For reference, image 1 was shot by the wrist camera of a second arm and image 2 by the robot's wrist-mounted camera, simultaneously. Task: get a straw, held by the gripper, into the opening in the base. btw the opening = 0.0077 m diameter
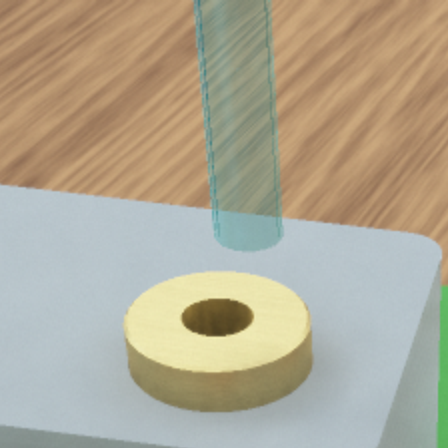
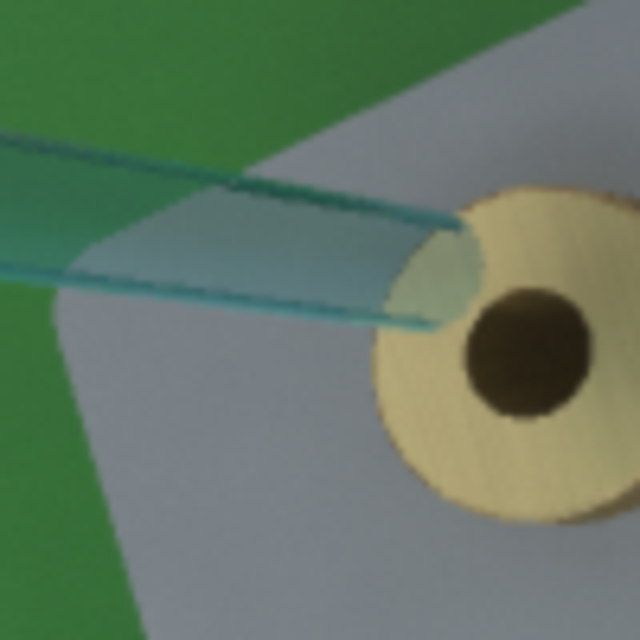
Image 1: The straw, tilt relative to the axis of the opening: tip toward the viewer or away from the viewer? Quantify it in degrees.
0°
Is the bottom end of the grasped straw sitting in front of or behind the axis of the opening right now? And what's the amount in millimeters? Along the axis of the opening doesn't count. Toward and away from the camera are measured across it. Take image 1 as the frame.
in front, 1.7 mm
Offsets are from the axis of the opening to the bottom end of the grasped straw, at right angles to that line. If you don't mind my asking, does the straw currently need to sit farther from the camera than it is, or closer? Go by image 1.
farther
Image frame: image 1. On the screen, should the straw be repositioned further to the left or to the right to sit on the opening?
It should be repositioned further to the left.
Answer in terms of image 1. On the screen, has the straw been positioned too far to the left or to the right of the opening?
It has been positioned too far to the right.
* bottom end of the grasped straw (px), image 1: [248, 234]
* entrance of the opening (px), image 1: [217, 317]
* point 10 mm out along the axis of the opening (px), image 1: [209, 231]
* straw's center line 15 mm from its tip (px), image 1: [238, 89]
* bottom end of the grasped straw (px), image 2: [425, 271]
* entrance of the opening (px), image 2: [527, 353]
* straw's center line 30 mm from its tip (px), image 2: [130, 225]
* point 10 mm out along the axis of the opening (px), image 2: [444, 343]
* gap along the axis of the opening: 10.4 mm
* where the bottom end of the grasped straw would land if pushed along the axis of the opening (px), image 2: [512, 284]
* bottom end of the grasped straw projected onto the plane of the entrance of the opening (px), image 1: [255, 323]
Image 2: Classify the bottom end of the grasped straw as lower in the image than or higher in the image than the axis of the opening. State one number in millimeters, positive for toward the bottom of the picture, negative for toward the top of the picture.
-3.9
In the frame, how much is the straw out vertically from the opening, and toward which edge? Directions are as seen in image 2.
3.9 mm, toward the top edge
